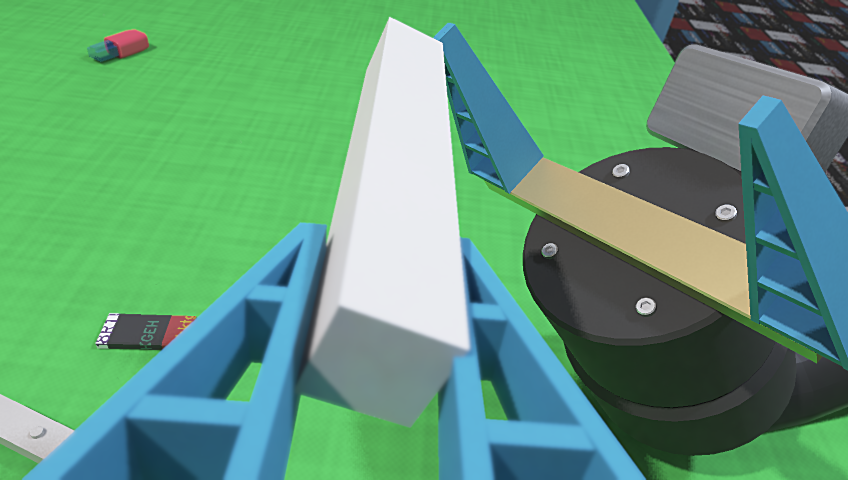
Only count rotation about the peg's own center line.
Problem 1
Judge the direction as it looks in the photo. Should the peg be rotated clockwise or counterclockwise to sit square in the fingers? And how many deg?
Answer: Counterclockwise, 19°
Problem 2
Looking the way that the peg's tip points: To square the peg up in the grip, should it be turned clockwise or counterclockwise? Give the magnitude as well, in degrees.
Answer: Counterclockwise, 19°
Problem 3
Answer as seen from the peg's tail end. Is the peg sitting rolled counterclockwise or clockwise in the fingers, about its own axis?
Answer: Clockwise
